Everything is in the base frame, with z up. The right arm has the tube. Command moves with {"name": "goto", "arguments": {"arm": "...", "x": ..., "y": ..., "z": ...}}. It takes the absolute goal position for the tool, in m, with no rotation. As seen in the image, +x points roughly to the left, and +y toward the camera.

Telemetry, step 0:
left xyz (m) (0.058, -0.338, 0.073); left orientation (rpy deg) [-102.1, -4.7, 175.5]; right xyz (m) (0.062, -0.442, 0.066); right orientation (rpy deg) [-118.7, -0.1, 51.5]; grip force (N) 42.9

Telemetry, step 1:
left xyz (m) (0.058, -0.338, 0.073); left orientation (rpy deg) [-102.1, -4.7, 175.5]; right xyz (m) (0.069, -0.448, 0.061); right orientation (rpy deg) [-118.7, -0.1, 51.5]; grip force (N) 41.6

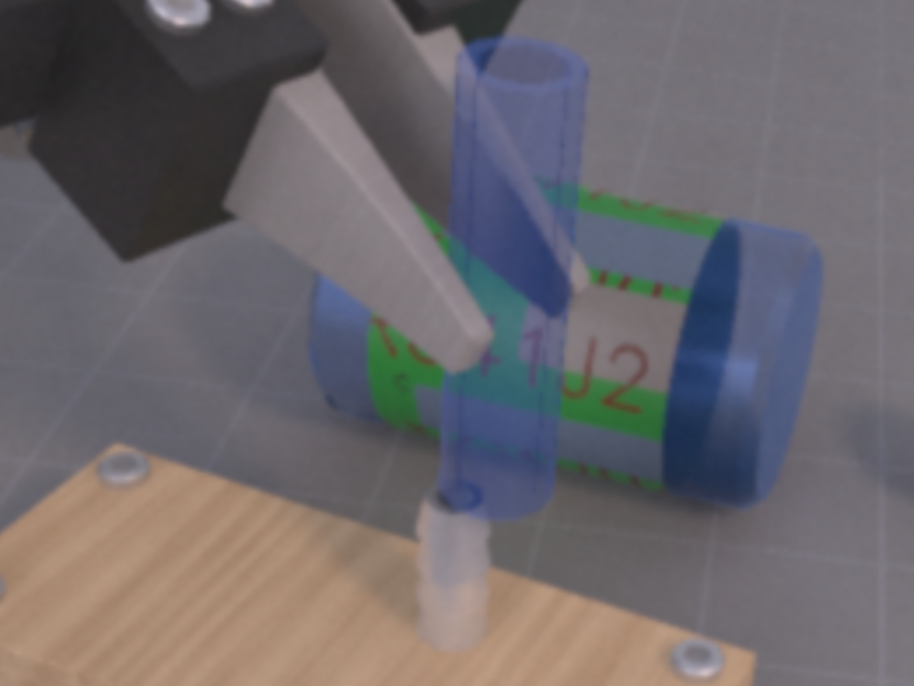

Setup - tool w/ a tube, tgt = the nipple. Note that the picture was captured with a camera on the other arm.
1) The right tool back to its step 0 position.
{"name": "goto", "arguments": {"arm": "right", "x": 0.062, "y": -0.442, "z": 0.066}}

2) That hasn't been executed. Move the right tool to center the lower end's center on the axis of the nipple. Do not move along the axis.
{"name": "goto", "arguments": {"arm": "right", "x": 0.074, "y": -0.448, "z": 0.061}}
